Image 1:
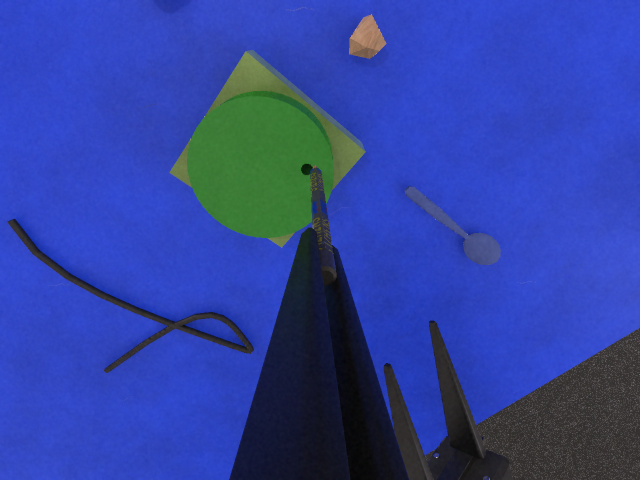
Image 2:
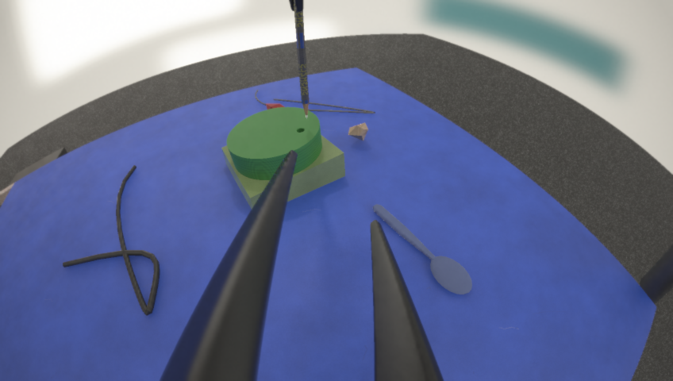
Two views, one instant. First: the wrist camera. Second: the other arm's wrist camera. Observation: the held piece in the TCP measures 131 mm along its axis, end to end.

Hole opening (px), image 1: [306, 169]
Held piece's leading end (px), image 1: [314, 165]
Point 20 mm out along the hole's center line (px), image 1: [305, 180]
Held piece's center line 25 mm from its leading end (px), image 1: [316, 177]
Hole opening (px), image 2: [300, 130]
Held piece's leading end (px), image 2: [306, 118]
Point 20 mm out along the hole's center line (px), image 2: [297, 112]
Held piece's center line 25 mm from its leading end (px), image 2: [304, 95]
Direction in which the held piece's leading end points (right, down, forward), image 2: [0.02, 0.73, 0.68]
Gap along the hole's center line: 10 mm
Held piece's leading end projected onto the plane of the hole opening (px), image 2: [308, 127]
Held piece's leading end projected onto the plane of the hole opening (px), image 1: [315, 160]
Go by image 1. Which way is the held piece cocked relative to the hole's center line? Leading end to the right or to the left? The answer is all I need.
Left
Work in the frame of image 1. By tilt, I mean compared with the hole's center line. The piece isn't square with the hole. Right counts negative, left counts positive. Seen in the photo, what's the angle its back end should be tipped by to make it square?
2°
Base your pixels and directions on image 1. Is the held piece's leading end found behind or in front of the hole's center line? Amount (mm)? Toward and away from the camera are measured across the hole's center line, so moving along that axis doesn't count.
7 mm in front
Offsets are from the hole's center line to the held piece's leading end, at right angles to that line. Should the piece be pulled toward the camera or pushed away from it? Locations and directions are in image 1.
pushed
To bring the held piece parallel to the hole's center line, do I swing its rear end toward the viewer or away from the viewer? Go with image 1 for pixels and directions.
Away
